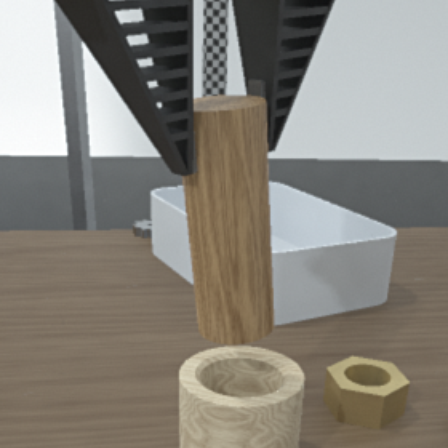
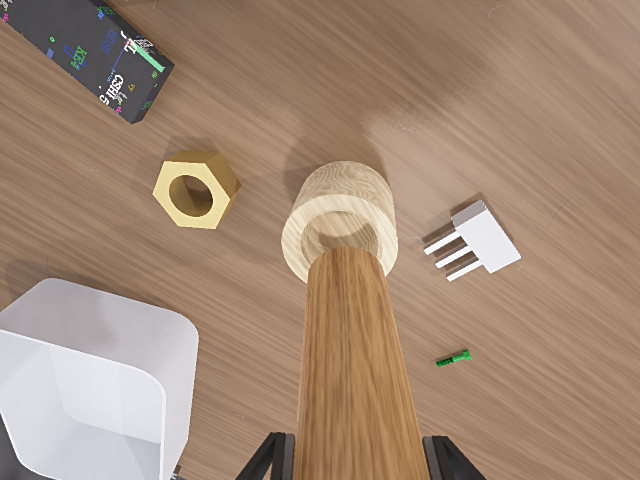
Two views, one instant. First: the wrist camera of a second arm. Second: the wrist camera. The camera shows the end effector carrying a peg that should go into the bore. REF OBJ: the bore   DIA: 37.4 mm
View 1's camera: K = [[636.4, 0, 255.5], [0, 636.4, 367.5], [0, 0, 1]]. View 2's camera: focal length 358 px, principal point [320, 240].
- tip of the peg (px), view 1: [236, 325]
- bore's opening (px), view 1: [241, 373]
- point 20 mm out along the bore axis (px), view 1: [243, 332]
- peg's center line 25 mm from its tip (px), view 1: [232, 269]
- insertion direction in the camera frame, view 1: [-0.05, 0.88, 0.47]
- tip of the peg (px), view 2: [345, 278]
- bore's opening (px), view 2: [338, 248]
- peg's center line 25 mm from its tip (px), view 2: [349, 322]
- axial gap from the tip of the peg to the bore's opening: 0.025 m
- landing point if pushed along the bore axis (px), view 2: [349, 247]
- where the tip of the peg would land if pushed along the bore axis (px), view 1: [234, 377]
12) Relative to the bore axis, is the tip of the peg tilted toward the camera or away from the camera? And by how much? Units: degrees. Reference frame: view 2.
1° toward
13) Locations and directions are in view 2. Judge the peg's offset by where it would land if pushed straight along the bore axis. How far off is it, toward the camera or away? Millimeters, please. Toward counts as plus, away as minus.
+1 mm
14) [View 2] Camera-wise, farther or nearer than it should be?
Nearer
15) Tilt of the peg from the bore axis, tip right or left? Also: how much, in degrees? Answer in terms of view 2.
6° left
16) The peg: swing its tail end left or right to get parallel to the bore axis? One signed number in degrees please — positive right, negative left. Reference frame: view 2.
-6
